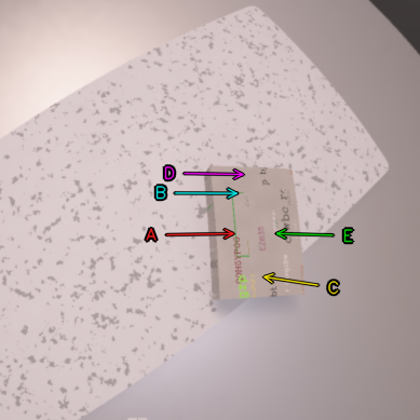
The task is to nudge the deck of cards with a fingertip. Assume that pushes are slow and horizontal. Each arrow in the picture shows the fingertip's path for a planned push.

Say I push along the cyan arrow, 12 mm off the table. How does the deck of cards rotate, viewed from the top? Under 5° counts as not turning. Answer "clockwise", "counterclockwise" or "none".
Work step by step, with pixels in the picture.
The push goes from (175, 193) to (236, 193).
In the picture, it goes mostly right.
The center of mass is at (255, 232).
The push's line passes above the center of mass.
Pushing right, above the center of mass, turns it clockwise.
Answer: clockwise
